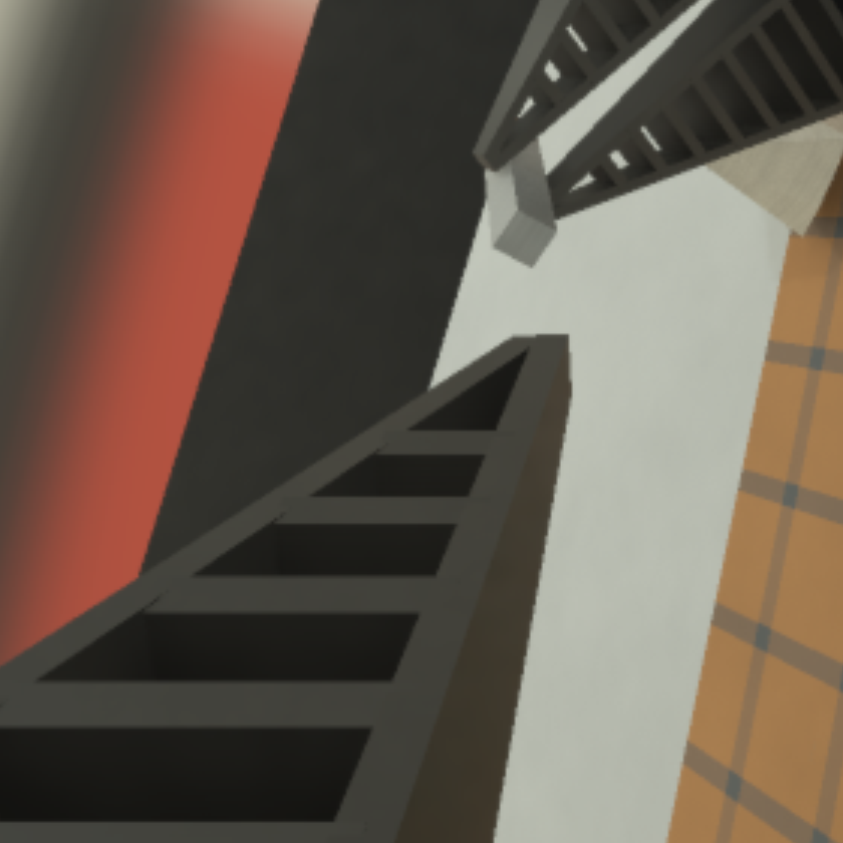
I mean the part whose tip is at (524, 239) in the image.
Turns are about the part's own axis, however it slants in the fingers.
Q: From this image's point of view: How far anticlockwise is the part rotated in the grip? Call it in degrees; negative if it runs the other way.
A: +21.8
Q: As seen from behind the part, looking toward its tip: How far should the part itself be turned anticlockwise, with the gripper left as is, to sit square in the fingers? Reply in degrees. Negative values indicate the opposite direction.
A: +21.8
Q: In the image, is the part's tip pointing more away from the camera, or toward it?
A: Toward
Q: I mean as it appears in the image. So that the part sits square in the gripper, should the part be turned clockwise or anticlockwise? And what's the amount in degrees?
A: 21.8° clockwise
